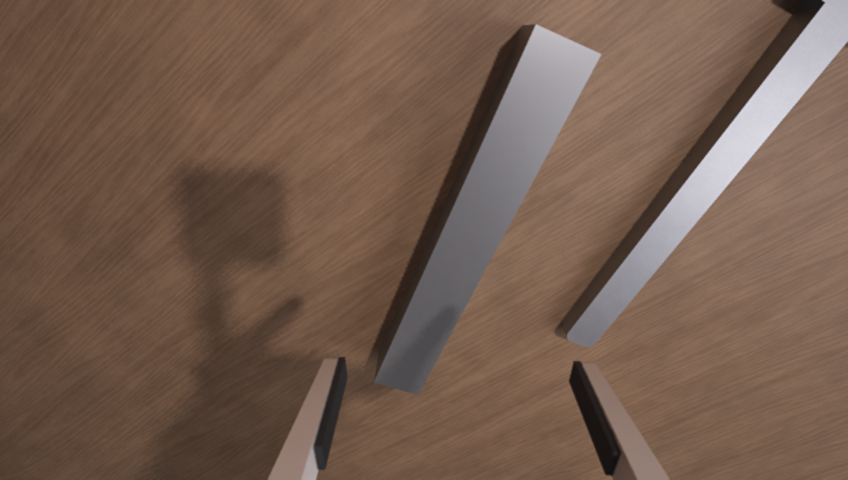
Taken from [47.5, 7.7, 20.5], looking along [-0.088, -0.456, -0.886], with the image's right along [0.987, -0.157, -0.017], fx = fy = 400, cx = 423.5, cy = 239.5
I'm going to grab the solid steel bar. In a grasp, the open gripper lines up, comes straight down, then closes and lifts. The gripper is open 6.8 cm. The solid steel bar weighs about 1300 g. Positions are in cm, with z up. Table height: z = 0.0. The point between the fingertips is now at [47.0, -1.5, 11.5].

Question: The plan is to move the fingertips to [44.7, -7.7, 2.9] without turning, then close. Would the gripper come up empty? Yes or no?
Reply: Yes

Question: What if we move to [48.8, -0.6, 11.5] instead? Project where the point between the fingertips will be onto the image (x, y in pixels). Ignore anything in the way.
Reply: [517, 339]

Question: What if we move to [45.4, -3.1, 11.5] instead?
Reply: [417, 410]

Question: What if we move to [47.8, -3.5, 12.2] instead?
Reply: [495, 430]

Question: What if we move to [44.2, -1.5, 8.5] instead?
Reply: [380, 316]

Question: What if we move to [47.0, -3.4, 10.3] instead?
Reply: [462, 381]

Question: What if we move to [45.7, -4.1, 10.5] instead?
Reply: [431, 405]

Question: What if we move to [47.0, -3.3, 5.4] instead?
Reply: [455, 297]
